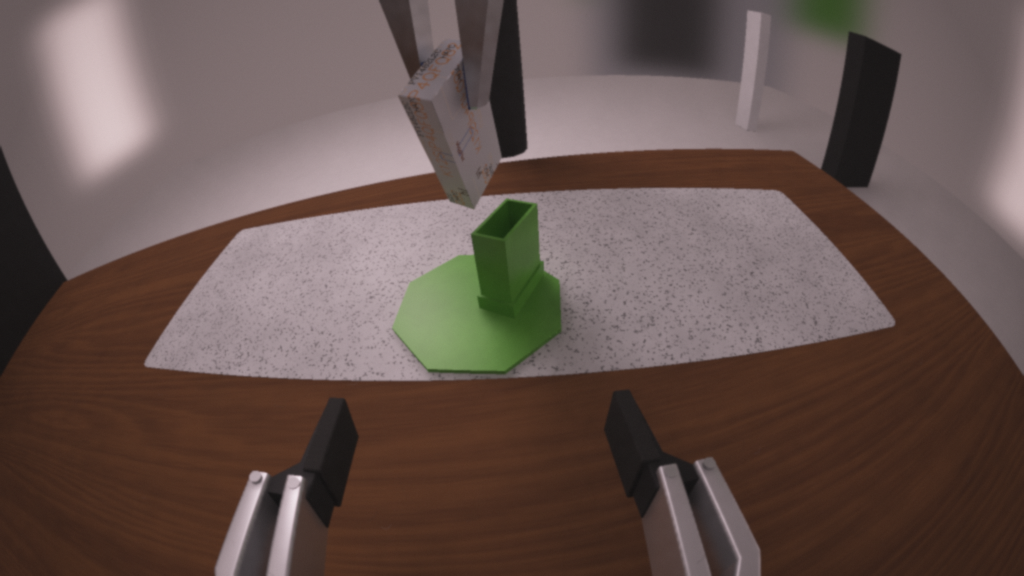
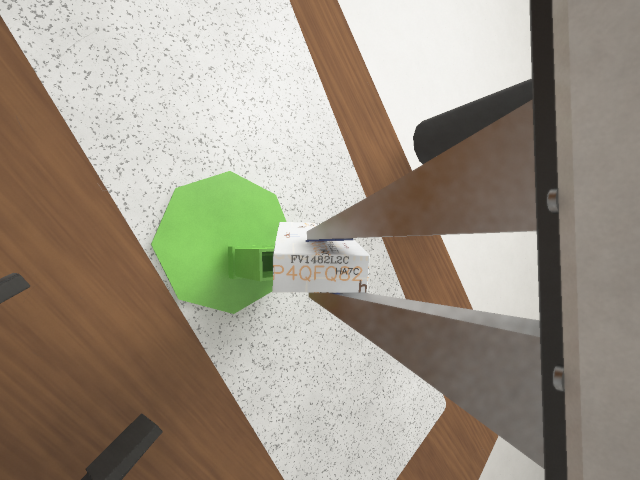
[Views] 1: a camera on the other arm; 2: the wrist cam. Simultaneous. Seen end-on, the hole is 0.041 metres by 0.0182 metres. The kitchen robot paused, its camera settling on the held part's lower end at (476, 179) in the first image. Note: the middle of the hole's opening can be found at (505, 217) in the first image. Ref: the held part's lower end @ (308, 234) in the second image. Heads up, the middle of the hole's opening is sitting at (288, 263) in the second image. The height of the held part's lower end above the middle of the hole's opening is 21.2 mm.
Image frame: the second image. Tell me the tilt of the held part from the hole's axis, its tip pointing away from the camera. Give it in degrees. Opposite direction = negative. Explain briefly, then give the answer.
Tip at (308, 234)
50 mm back along its center line: (313, 251)
If it were straight, that would be at (357, 231)
The difference has a component of 34.6 px towards the camera
At about 1.46 px/mm, that's 34.6 / 1.46 = 23.7 mm
Its rear end leans asin(23.7 / 50) = 28° that way, so its tip points away from the camera
Final answer: 28
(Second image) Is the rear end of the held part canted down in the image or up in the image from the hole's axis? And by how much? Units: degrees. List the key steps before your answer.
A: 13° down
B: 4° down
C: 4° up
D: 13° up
Tip at (308, 234)
50 mm back along its center line: (313, 251)
If it were straight, that would be at (357, 231)
The difference has a component of 20.6 px down in the image
At about 1.84 px/mm, that's 20.6 / 1.84 = 11.2 mm
Its rear end leans asin(11.2 / 50) = 13° that way, so its tip points up in the image
Final answer: A
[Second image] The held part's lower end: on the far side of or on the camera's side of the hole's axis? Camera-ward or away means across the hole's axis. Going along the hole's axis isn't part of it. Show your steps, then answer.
The second image: tip at (308, 234), hole at (288, 263)
The first image: tip at (476, 179), hole at (505, 217)
Let g be the gap along the axis, d the offset away from the second image's camera, and s the offset downward in the second image
s ≈ -20.3 mm
In the second image it looks 11.8 mm out along the axis: 0.49 g + 0.87 d + 0.08 s = 11.8
In the first image it looks 25.3 mm out along the axis: 0.86 g + 0.43 d - 0.27 s = 25.3
Solving: g = 21.3 mm, d = 3.4 mm
Final answer: far side
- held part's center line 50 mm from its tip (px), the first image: (458, 125)
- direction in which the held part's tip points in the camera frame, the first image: [0.10, 0.29, 0.95]
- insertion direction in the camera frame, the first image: [0.08, 0.75, 0.66]
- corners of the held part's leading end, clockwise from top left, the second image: (279, 221), (337, 223), (335, 246), (279, 245)
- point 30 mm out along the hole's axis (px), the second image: (310, 264)
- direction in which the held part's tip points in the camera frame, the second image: [-0.10, -0.20, 0.98]
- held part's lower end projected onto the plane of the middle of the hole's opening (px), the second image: (292, 235)
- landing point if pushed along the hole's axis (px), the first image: (480, 209)
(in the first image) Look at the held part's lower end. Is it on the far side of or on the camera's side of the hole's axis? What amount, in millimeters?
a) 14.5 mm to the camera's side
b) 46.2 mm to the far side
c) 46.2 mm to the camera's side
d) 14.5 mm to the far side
d
